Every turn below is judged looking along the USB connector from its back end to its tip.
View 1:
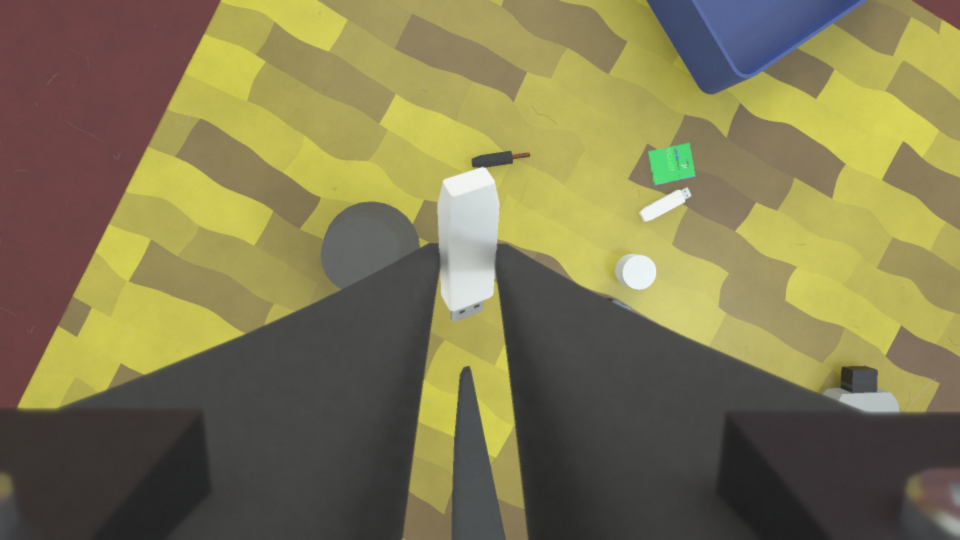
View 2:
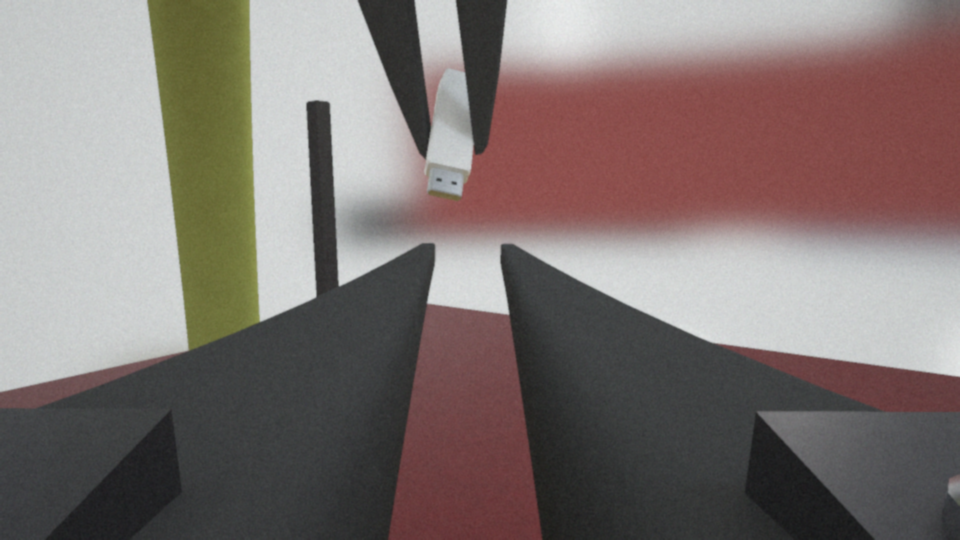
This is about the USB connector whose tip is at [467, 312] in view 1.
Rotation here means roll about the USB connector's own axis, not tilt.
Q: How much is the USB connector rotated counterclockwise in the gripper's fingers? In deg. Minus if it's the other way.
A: 25.5
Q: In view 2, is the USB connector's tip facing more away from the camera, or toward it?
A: toward
